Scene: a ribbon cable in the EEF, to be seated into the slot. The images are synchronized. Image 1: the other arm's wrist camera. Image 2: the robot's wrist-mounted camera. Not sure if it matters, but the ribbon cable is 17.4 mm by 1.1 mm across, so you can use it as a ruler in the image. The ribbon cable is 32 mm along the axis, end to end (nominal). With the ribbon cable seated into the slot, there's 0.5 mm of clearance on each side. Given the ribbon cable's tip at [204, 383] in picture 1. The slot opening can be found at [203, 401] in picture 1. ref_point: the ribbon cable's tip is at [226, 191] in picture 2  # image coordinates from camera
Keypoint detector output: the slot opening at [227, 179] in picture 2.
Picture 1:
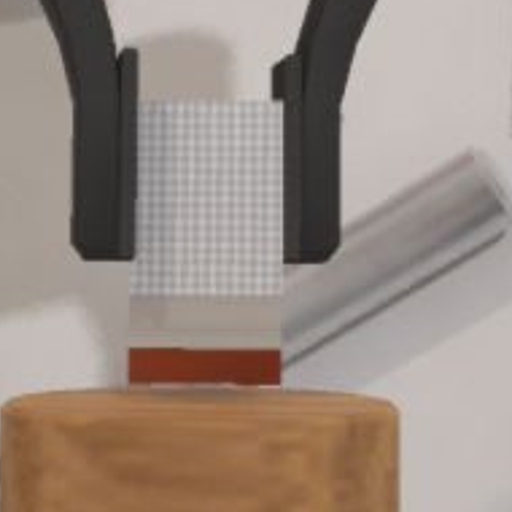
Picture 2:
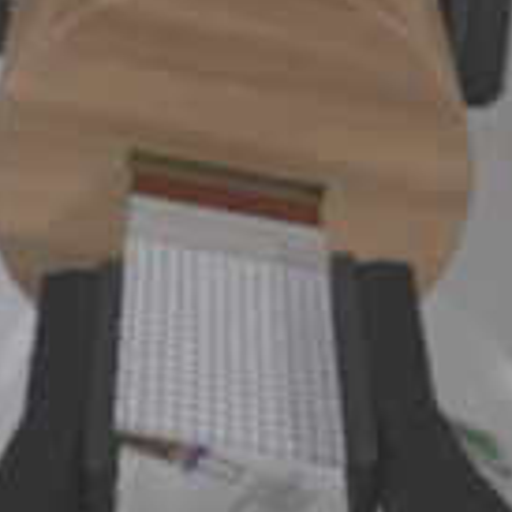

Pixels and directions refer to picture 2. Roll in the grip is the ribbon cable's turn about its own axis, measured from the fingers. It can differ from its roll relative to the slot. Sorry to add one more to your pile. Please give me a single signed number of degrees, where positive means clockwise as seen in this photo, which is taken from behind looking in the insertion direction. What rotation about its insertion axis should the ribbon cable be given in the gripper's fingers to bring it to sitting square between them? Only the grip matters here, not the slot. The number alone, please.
-14

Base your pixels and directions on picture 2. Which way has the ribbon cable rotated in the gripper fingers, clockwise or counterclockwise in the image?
Clockwise

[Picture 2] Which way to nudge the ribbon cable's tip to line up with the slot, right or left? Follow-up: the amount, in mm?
0.2 mm right

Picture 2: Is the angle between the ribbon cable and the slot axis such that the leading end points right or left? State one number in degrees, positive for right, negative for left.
0

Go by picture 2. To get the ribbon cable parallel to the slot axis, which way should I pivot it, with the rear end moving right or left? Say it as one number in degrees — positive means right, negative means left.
0
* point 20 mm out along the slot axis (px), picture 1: [204, 224]
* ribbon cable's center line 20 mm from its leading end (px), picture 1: [206, 207]
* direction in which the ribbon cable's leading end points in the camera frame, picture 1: [-0.01, 1.00, -0.07]
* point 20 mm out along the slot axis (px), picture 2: [230, 322]
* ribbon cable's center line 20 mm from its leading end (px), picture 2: [228, 337]
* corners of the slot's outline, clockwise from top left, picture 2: [131, 151], [327, 188], [322, 207], [126, 170]
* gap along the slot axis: 2.0 mm
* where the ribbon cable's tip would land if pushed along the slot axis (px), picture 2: [225, 178]
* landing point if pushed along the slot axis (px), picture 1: [204, 401]
